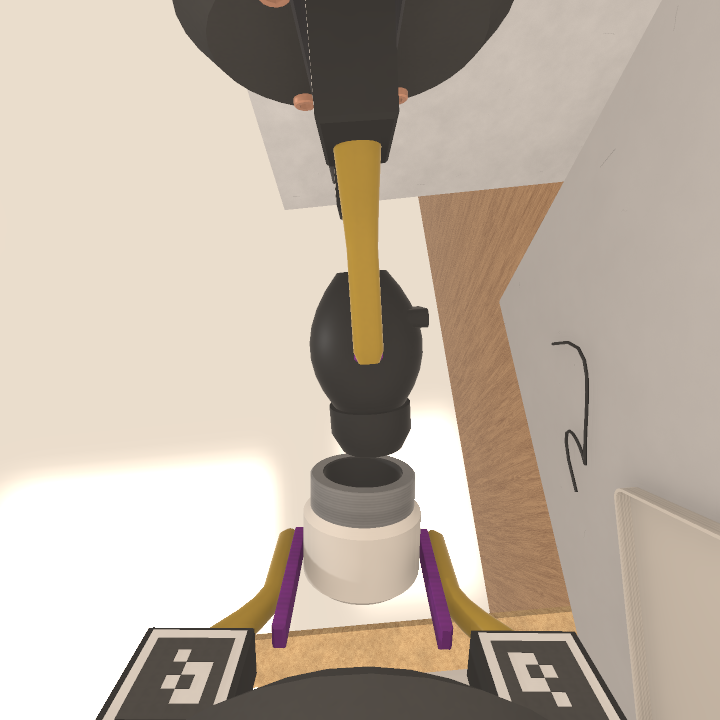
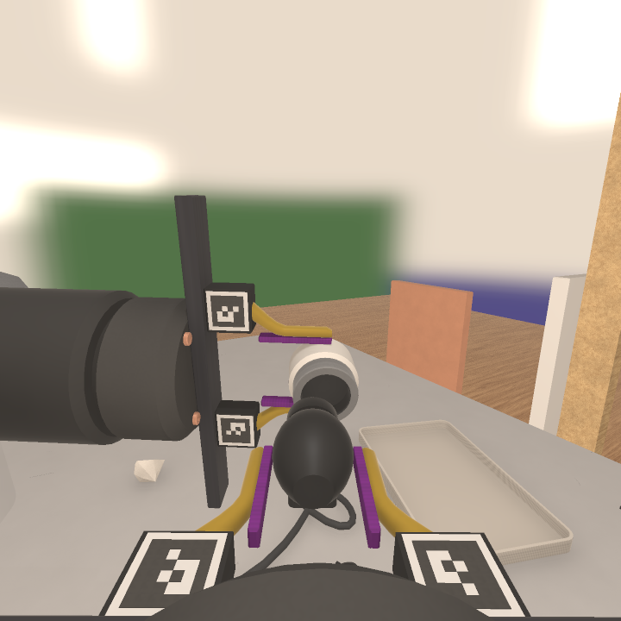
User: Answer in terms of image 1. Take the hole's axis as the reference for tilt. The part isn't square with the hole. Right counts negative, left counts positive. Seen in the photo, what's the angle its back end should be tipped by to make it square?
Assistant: -5°

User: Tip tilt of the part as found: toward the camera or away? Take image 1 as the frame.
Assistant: As found, the tip is tilted 3° away from the camera.

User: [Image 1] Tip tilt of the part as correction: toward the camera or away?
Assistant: As correction, the tip should be tilted 3° toward the camera.

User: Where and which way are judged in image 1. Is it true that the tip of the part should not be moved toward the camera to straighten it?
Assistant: No

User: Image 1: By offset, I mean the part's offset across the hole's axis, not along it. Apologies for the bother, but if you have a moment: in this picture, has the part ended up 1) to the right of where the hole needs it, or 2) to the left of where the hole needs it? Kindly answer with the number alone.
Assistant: 1

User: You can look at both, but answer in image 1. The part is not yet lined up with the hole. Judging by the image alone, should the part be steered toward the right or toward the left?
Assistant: Toward the left

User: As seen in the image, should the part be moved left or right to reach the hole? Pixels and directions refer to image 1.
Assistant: Left

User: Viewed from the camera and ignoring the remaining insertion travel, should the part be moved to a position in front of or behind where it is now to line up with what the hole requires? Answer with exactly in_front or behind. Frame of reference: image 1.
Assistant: behind
